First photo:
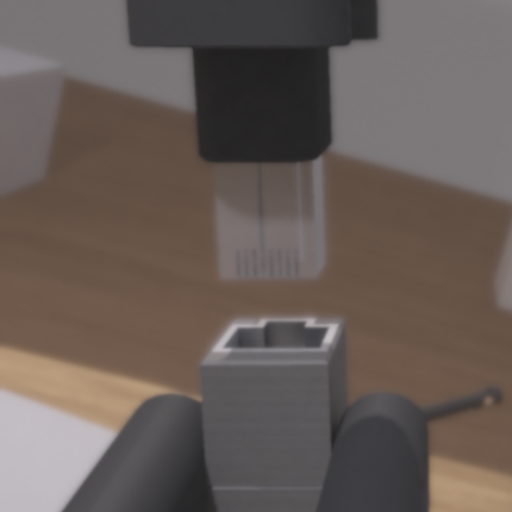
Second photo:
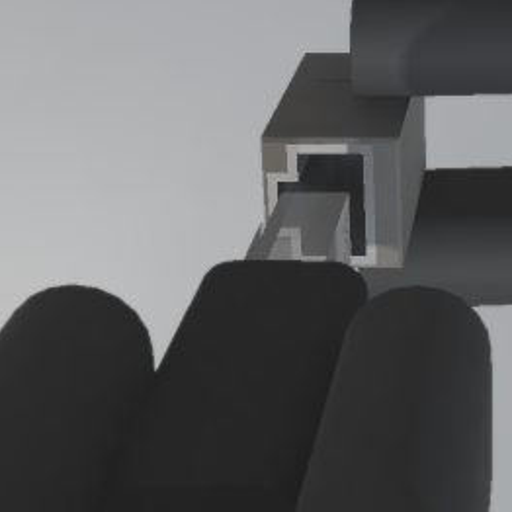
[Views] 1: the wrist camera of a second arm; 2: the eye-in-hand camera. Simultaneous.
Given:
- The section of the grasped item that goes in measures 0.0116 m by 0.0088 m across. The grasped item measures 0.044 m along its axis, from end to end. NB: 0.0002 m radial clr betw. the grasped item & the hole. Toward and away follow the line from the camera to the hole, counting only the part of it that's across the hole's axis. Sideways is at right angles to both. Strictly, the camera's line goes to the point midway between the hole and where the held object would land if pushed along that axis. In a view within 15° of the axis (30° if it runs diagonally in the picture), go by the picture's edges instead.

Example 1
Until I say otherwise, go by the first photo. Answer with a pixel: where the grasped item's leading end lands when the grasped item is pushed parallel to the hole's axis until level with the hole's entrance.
[277, 337]

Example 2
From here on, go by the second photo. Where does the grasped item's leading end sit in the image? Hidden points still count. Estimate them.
[317, 244]

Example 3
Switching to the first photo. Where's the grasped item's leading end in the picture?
[274, 272]

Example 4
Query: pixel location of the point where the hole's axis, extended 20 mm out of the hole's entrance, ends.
[270, 182]

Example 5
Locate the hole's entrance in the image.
[277, 337]

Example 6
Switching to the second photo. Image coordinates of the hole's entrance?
[332, 205]

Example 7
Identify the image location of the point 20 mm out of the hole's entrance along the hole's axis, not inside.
[295, 306]

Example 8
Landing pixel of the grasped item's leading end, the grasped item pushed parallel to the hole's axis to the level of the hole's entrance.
[332, 205]

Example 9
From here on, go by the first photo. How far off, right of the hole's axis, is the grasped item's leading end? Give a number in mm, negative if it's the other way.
0.0

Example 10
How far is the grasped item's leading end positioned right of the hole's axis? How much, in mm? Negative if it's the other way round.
0.0

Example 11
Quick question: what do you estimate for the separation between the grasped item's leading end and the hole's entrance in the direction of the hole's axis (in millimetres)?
8.5

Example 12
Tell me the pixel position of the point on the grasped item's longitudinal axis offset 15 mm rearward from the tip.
[269, 153]

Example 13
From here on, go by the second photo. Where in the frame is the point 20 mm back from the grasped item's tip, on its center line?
[275, 360]
